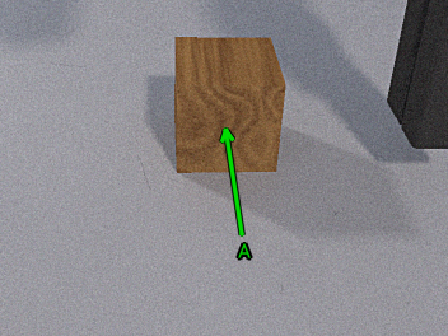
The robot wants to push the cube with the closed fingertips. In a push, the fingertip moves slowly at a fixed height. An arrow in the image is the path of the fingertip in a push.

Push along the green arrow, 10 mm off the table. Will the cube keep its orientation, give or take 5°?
Yes.
